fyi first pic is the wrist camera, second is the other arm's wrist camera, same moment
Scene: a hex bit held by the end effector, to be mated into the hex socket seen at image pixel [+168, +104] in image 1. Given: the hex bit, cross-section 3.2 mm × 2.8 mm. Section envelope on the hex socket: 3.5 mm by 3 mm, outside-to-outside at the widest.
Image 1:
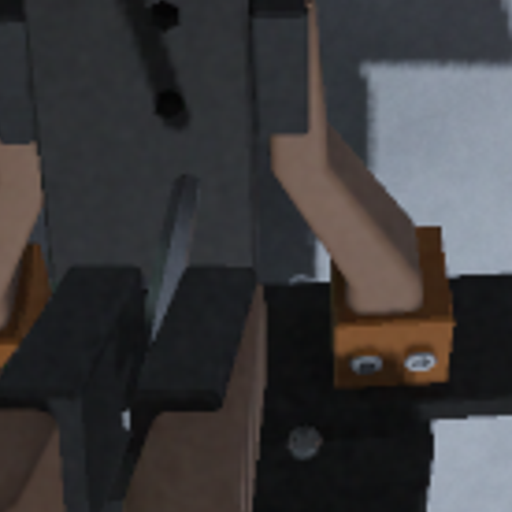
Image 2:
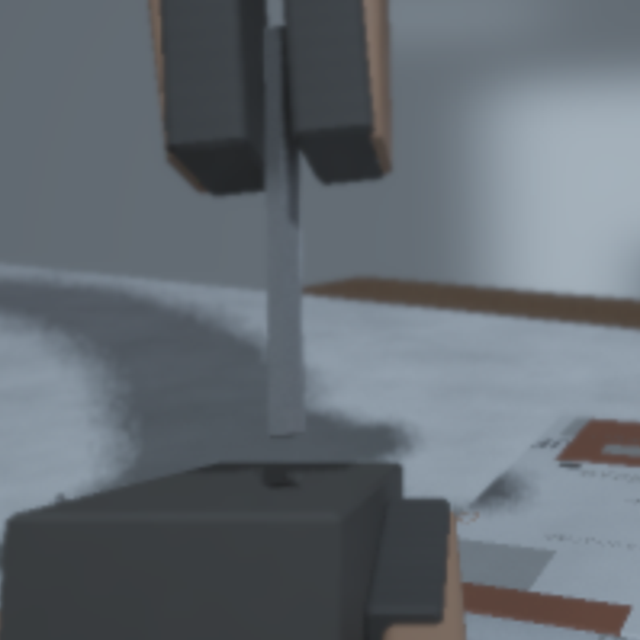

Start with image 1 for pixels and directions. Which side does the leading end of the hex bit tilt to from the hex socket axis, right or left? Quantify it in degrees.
Right, 1°
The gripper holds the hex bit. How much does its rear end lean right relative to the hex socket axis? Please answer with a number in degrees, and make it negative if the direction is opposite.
-1
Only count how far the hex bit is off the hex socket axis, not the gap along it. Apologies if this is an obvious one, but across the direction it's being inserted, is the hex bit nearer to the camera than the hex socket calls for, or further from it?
further
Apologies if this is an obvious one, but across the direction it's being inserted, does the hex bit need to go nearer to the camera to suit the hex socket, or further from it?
nearer
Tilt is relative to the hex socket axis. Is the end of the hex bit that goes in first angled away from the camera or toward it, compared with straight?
toward
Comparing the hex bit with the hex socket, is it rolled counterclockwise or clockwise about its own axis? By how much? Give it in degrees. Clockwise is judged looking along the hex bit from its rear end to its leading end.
Hard to tell from this view: somewhere between 15° clockwise and 18° counterclockwise. A closer look or another angle would help.
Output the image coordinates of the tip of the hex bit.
(187, 184)
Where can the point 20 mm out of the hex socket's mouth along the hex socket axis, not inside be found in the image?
(147, 191)
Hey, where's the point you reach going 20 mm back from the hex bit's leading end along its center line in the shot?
(164, 299)
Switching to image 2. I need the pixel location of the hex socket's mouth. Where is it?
(278, 485)
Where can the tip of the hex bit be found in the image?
(287, 435)
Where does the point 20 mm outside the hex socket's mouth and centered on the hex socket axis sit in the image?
(284, 270)
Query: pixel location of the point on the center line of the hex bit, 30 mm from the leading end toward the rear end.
(282, 90)
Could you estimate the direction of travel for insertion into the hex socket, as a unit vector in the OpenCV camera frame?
[0.00, 0.99, -0.14]
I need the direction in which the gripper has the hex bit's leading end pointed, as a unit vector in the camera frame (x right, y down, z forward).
[0.03, 1.00, -0.08]
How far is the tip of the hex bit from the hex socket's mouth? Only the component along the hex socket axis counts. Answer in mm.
4.9 mm
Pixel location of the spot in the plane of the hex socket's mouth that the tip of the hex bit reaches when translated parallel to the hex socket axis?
(285, 493)
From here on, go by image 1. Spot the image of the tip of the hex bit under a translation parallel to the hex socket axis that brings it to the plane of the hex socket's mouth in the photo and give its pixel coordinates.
(191, 164)
